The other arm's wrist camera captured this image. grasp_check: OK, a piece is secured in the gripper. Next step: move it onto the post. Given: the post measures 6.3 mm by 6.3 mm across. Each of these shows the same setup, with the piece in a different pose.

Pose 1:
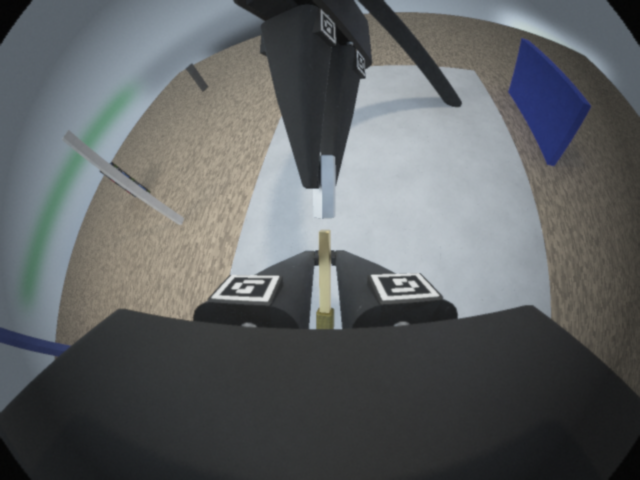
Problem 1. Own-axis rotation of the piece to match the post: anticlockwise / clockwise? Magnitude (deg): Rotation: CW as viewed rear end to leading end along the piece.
0 deg
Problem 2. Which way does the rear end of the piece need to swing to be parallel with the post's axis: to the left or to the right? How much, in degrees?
0 deg
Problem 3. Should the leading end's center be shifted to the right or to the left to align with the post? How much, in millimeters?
Left, 0.1 mm
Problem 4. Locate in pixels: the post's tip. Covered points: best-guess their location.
(324, 230)
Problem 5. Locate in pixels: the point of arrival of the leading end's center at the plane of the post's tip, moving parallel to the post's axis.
(324, 230)
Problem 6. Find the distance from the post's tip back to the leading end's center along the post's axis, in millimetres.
7.8 mm

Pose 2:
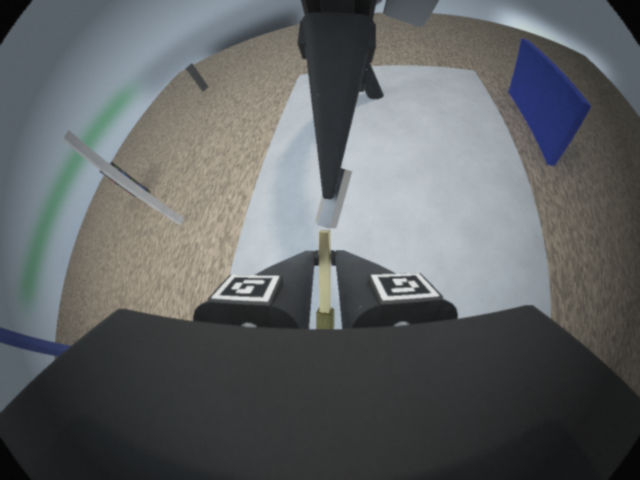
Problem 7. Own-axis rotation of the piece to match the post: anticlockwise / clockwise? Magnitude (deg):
Clockwise, 29 deg
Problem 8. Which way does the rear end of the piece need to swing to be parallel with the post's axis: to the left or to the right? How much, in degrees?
Left, 15 deg
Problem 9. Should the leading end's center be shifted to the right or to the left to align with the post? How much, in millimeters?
Left, 0.5 mm
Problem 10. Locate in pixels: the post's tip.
(324, 230)
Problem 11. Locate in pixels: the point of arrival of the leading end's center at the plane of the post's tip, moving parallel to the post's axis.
(325, 229)
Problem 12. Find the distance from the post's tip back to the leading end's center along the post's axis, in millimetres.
2.5 mm

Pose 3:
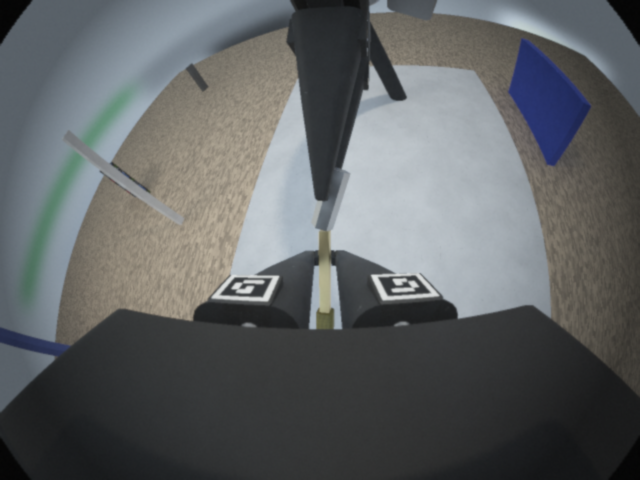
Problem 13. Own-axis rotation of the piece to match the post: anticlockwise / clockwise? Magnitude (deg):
Anticlockwise, 24 deg
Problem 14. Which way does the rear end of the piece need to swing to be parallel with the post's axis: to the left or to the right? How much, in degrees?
Left, 16 deg
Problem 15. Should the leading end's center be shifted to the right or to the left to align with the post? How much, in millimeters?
Right, 1.6 mm
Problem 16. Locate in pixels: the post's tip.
(324, 230)
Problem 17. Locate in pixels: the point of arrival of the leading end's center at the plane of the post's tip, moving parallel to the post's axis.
(321, 229)
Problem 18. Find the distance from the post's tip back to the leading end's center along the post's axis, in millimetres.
2.1 mm

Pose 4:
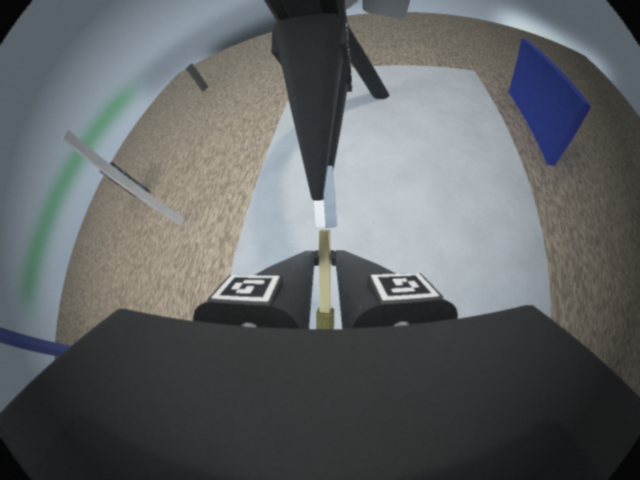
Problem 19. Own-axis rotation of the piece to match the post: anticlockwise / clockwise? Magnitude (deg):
Clockwise, 4 deg
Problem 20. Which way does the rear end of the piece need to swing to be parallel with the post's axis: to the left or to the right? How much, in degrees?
Right, 4 deg
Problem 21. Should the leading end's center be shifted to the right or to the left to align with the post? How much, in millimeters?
Left, 1.3 mm
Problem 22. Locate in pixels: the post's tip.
(324, 230)
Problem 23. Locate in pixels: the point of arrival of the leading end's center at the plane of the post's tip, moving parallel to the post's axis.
(326, 230)
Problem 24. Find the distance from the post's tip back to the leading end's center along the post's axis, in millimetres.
2.0 mm

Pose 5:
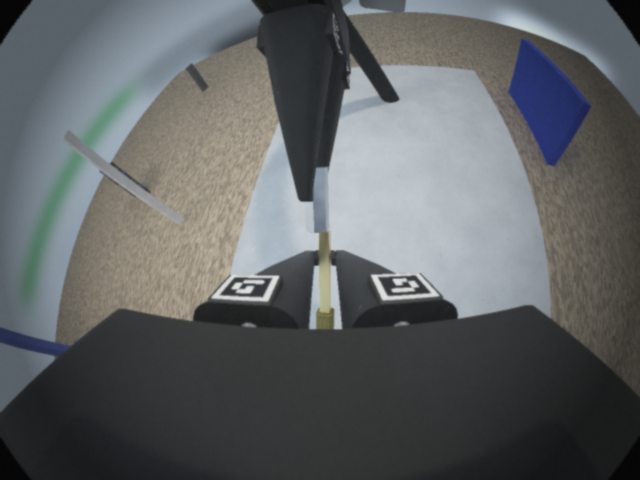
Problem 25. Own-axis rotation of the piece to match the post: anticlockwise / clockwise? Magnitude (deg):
Anticlockwise, 3 deg
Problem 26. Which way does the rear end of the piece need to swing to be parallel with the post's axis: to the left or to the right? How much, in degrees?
Right, 1 deg
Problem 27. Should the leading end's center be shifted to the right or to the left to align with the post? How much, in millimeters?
Right, 3.9 mm
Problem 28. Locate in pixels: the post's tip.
(324, 230)
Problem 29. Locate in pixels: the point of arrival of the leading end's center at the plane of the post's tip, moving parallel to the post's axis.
(317, 232)
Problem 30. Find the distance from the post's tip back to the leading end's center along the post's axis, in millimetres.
1.3 mm
